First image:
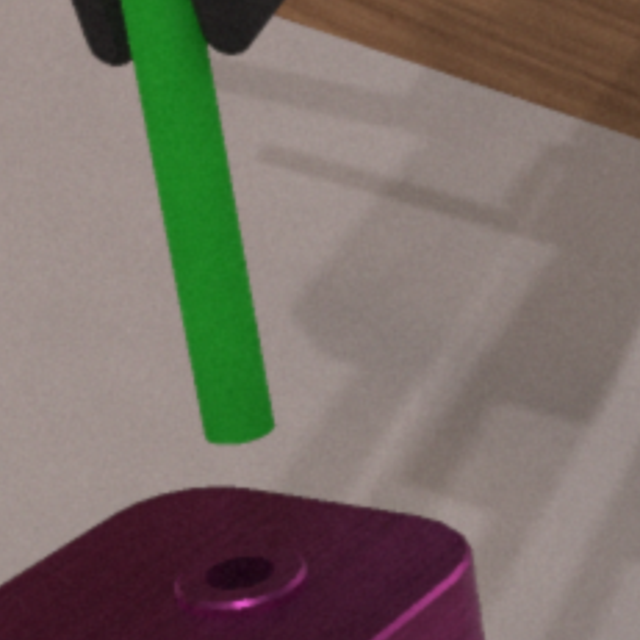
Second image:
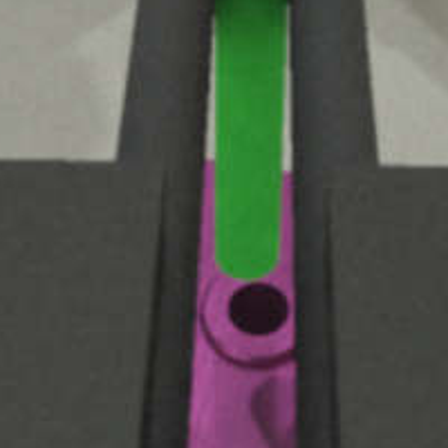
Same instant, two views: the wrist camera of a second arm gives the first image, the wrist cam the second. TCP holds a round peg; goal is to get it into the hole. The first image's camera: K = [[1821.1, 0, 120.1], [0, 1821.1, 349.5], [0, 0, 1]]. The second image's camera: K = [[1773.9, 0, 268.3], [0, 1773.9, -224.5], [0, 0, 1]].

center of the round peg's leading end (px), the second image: (247, 253)
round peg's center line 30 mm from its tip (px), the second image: (251, 33)
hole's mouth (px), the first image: (239, 572)
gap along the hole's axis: 12 mm
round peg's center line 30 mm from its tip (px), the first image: (175, 82)
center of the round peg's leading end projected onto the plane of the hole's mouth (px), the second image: (245, 329)
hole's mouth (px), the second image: (258, 308)
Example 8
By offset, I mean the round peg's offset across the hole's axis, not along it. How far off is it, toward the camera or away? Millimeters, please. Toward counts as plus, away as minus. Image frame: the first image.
-1 mm
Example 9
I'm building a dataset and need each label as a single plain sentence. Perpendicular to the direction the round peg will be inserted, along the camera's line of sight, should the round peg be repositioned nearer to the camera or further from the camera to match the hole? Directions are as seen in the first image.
It should be repositioned nearer to the camera.
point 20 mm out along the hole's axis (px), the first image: (198, 354)
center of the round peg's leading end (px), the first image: (239, 430)
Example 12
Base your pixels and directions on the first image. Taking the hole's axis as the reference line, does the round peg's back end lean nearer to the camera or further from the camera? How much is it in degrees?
0.0°
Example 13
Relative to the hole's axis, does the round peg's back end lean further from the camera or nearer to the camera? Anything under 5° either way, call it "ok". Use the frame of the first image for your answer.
ok
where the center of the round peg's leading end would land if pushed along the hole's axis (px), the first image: (263, 561)
